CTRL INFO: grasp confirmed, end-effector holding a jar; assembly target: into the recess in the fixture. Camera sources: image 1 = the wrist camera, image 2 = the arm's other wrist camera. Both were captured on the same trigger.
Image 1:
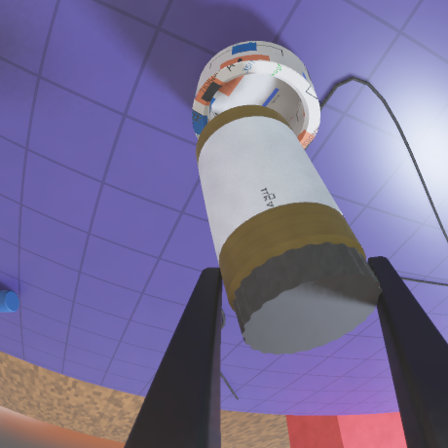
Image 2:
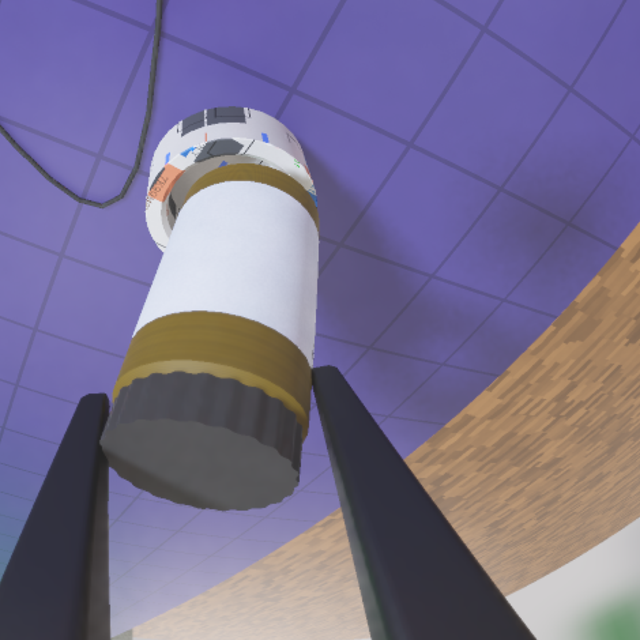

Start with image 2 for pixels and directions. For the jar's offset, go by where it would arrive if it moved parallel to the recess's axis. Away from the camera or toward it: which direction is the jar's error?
Toward the camera.

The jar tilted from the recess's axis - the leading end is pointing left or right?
Right

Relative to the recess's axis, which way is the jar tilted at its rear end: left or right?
Left

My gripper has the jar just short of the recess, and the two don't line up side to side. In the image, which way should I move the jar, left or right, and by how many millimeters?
Left, 6.4 mm

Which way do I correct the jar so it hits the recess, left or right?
left
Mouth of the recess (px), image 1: [256, 120]
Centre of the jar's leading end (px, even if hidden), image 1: [244, 146]
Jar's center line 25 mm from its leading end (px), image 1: [257, 179]
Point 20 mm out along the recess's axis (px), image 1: [257, 143]
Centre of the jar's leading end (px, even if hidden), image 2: [250, 218]
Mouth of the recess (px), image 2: [232, 214]
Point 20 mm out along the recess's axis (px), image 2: [235, 249]
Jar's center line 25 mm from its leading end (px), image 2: [240, 267]
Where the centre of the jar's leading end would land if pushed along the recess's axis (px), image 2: [247, 198]
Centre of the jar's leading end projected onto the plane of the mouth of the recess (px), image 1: [244, 132]
